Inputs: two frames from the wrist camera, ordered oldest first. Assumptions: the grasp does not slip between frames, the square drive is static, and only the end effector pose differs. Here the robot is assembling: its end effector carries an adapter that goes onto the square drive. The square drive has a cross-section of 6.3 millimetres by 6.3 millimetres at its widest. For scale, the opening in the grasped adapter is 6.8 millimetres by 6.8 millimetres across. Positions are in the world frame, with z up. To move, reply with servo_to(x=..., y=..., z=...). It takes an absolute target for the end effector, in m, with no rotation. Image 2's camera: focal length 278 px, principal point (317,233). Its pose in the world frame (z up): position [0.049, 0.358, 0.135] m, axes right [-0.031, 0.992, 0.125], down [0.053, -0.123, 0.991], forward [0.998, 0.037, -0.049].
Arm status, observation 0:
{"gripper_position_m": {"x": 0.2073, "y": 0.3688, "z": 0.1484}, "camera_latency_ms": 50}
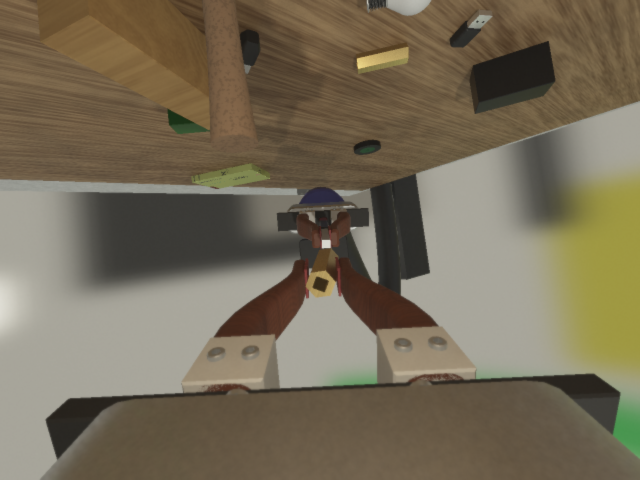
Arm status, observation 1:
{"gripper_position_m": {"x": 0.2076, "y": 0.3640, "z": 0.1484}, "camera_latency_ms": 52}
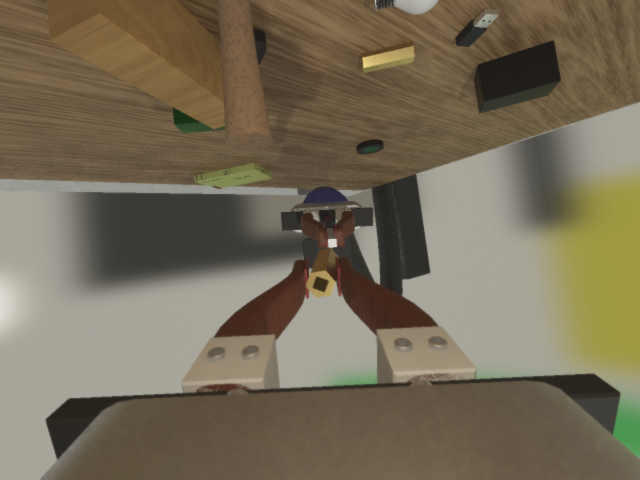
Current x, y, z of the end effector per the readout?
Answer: {"x": 0.2076, "y": 0.3640, "z": 0.1484}
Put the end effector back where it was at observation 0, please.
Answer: servo_to(x=0.2073, y=0.3688, z=0.1484)
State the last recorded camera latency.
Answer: 52 ms
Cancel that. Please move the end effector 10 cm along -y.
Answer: servo_to(x=0.2076, y=0.2640, z=0.1484)
